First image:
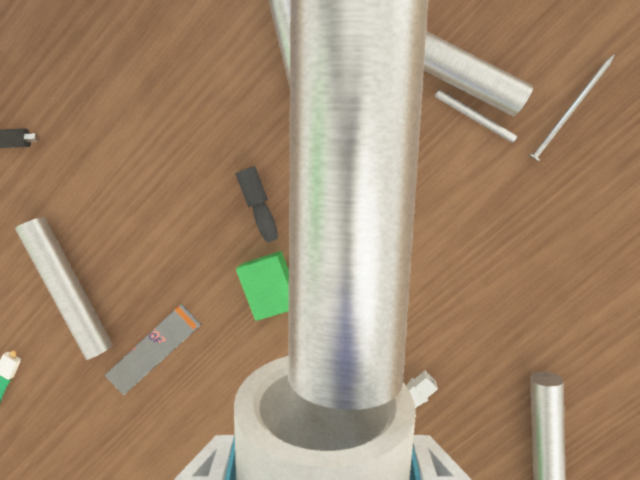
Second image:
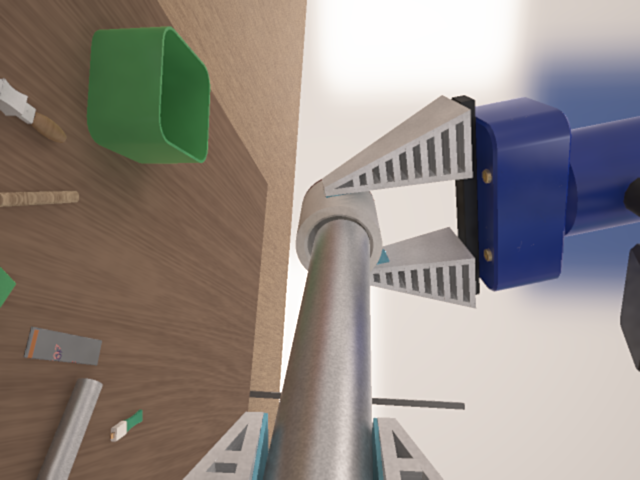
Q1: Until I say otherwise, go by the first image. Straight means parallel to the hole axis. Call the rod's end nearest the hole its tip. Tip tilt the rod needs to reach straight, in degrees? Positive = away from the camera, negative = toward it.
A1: +3°

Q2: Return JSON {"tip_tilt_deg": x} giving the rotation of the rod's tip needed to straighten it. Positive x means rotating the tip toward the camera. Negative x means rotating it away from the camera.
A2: {"tip_tilt_deg": -3}

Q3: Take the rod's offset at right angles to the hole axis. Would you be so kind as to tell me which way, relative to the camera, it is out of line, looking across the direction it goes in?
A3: Toward the camera

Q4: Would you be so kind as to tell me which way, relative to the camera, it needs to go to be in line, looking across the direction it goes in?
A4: Away from the camera

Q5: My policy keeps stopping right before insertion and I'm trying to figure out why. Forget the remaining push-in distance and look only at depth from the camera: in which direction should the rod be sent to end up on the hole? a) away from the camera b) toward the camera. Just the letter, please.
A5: a

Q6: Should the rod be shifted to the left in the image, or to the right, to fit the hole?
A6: It should be shifted to the left.

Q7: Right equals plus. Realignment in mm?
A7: -4 mm

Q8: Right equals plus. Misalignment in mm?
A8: 4 mm
